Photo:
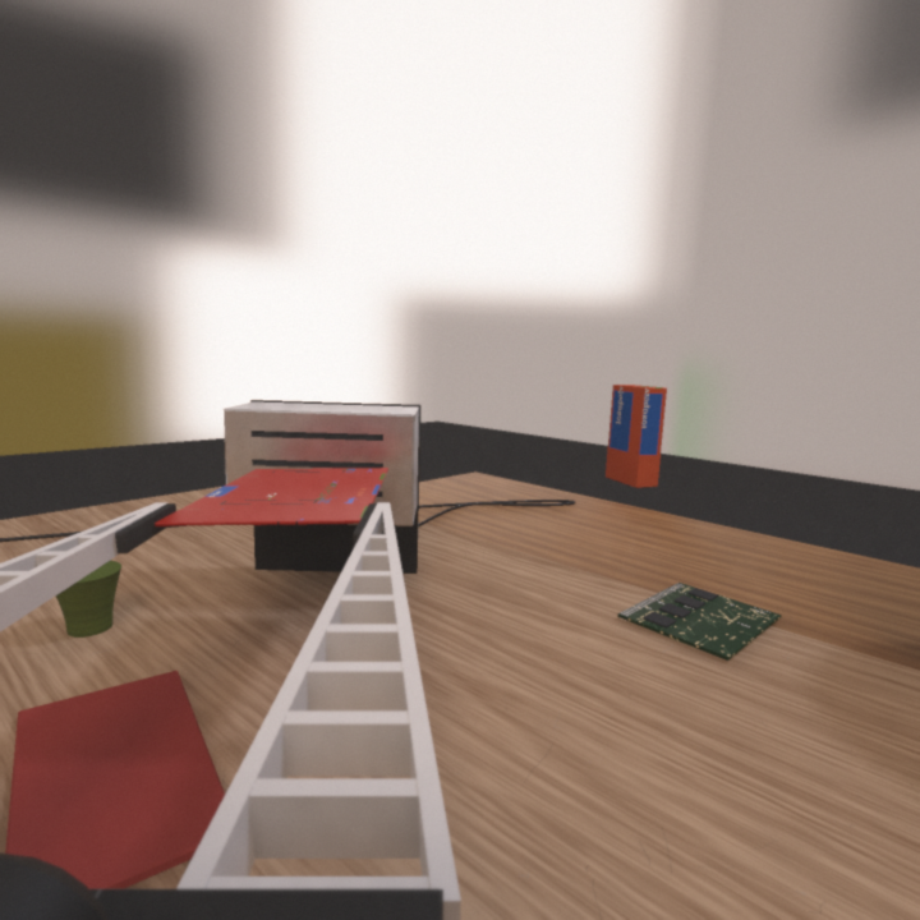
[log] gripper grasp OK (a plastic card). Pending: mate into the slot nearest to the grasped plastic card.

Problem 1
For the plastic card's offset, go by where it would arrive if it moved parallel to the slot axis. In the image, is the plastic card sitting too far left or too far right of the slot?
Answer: Right
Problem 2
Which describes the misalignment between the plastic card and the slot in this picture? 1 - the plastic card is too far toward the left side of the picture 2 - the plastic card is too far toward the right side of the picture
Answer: 2
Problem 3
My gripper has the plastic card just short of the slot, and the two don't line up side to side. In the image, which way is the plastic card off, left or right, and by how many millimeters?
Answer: Right, 4.2 mm
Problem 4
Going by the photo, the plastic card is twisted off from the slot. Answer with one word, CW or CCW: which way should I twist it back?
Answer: CW
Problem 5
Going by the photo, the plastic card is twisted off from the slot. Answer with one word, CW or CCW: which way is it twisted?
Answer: CCW
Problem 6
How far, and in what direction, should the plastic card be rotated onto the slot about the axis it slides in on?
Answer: 2 degrees clockwise
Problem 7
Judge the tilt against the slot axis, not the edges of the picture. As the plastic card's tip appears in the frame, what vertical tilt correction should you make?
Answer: Tip tilted up
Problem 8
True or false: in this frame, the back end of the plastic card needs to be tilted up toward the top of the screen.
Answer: False
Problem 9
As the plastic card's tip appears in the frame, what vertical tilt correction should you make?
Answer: Tip tilted up
